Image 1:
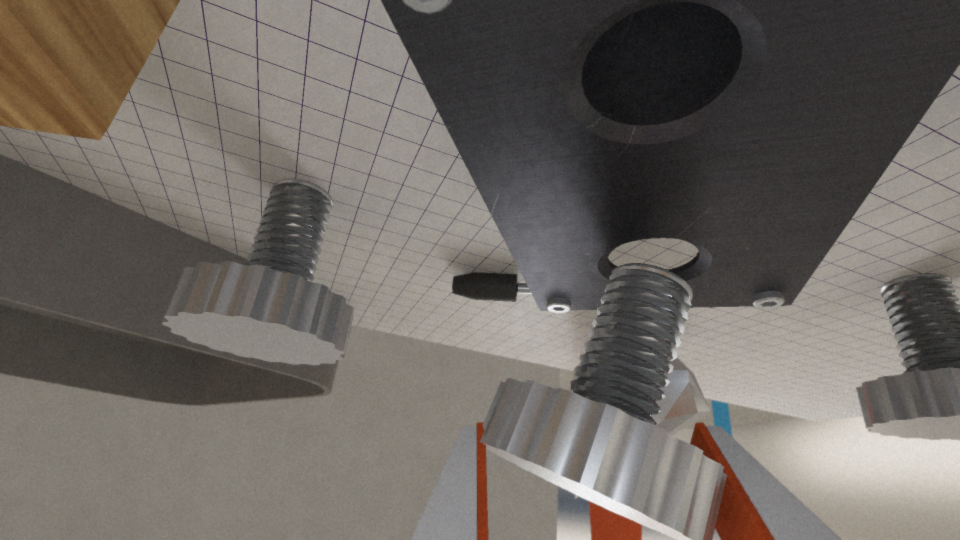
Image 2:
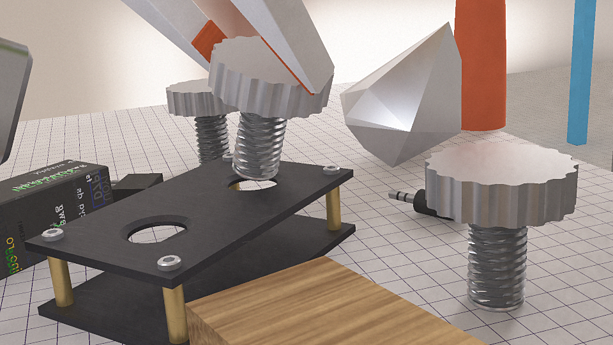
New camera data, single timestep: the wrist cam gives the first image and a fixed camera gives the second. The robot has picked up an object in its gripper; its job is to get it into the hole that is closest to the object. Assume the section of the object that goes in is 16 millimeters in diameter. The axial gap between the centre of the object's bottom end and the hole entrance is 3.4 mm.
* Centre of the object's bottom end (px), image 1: x=651, y=283
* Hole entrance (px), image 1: x=652, y=265
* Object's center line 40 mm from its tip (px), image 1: x=582, y=491
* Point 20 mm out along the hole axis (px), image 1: x=659, y=366
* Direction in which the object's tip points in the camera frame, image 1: [0.41, -0.84, 0.36]
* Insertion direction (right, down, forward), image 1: [0.09, -0.90, 0.43]
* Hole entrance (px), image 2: x=252, y=180
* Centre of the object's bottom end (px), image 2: x=254, y=169
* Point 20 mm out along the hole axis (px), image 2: x=247, y=122
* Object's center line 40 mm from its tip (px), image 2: x=273, y=59
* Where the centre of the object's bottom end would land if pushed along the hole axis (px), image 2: x=255, y=179
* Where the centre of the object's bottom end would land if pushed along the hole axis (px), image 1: x=650, y=267
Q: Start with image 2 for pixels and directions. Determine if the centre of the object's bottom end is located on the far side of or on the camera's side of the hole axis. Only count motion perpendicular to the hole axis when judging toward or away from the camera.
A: Far side
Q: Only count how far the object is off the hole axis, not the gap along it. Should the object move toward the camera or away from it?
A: toward
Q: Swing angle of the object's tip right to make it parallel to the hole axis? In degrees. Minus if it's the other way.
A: 13
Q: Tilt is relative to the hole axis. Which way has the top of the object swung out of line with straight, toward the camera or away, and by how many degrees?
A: Toward the camera, 14°
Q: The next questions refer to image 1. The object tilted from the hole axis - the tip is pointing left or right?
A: Right
